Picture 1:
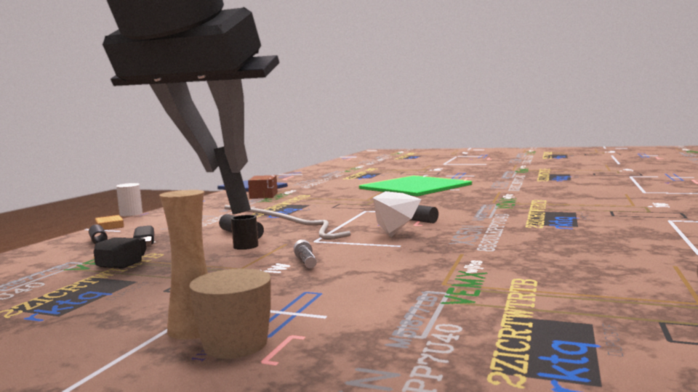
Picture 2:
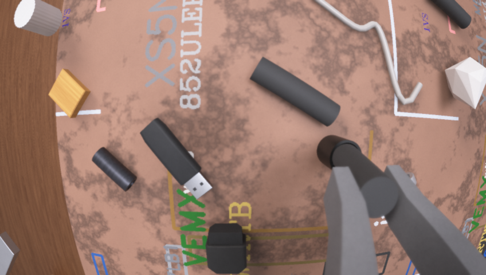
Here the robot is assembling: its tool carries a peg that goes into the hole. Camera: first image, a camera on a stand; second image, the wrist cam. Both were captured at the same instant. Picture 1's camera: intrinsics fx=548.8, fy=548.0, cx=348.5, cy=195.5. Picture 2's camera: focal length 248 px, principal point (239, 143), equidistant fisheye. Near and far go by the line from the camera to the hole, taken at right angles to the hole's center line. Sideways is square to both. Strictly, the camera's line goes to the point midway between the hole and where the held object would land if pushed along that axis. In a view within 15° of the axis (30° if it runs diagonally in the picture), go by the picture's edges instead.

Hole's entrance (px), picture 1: (243, 217)
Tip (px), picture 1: (241, 211)
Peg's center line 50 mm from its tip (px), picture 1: (223, 147)
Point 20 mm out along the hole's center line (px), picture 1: (241, 190)
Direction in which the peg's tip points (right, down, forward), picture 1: [0.24, 0.96, 0.14]
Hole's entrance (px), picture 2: (346, 158)
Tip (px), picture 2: (346, 157)
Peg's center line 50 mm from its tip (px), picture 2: (377, 197)
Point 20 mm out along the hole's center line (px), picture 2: (363, 167)
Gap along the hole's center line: 3.9 mm
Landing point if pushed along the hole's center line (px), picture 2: (343, 156)
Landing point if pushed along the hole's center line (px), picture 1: (242, 216)

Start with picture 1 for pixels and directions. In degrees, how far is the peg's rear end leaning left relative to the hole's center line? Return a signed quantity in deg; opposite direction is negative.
11

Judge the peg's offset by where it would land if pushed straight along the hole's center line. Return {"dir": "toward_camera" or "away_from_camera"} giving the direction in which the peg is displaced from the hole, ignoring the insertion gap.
{"dir": "away_from_camera"}

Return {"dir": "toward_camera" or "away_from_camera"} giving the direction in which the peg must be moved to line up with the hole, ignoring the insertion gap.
{"dir": "toward_camera"}

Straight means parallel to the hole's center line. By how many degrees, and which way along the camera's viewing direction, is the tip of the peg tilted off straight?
3° toward the camera

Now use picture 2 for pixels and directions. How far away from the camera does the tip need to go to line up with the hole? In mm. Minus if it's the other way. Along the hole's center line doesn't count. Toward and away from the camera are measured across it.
2.2

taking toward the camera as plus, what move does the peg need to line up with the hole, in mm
-2.2 mm

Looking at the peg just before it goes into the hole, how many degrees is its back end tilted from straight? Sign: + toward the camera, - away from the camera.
+9°

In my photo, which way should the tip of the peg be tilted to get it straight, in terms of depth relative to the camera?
Toward the camera

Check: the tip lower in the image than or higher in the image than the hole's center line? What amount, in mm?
Higher, 0.1 mm
